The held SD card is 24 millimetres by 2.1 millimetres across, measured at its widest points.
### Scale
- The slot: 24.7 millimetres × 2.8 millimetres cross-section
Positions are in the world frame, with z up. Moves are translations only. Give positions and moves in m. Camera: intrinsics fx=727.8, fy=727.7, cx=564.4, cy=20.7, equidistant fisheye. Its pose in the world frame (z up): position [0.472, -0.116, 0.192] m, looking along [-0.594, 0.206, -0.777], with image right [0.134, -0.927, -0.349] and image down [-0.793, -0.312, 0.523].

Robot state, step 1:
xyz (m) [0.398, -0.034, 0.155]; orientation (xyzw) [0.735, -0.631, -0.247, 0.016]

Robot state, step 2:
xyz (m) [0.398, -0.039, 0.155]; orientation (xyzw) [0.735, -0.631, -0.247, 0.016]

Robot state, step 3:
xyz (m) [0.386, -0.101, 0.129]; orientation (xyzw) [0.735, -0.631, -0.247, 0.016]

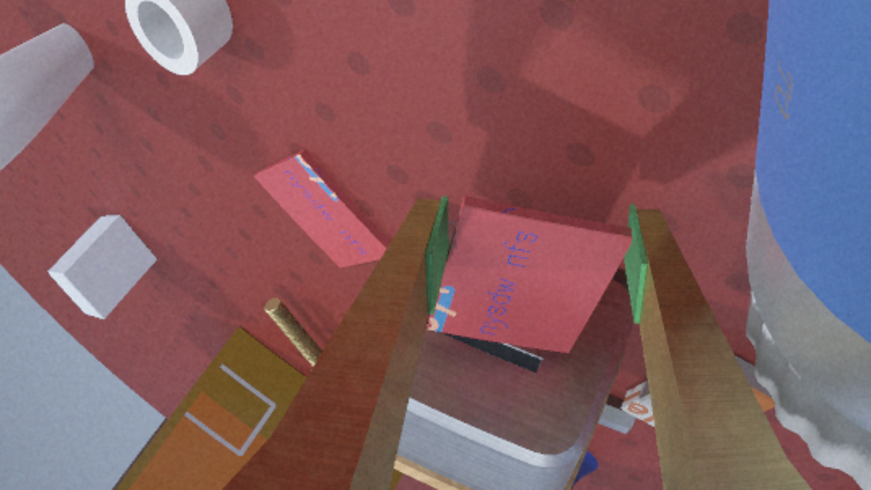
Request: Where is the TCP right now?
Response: [0.386, -0.101, 0.129]
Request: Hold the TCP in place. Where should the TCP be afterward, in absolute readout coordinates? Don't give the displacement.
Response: [0.386, -0.101, 0.129]
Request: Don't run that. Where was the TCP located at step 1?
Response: [0.398, -0.034, 0.155]
